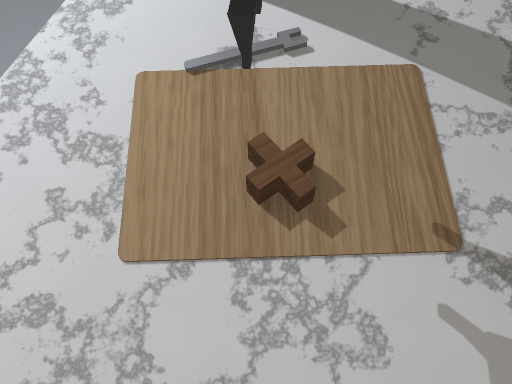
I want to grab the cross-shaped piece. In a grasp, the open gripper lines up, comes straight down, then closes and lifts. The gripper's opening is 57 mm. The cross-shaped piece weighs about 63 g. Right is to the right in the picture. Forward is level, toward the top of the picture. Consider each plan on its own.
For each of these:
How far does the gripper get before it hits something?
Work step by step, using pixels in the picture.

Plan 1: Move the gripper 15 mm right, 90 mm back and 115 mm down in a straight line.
Path of the gripper's tip: (252, 36) to (267, 186)
Height above the table: 161 mm to 46 mm
Nothing is in the way.
Answer: All the way

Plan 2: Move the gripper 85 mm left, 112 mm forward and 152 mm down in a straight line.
Path of the gripper's tip: (252, 36) to (185, 62)
Height above the table: 161 mm to 9 mm
Nothing is in the way.
Answer: All the way
